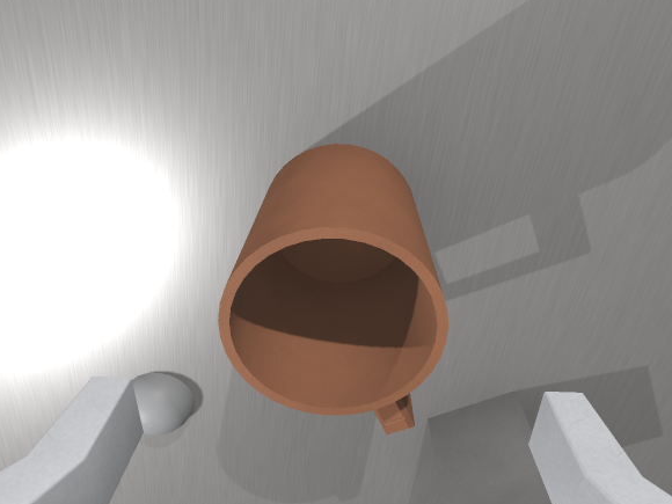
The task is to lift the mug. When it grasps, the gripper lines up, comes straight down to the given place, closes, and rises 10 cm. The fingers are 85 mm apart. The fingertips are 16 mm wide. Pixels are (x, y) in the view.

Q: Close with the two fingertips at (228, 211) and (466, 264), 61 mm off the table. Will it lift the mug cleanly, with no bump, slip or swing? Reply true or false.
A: true
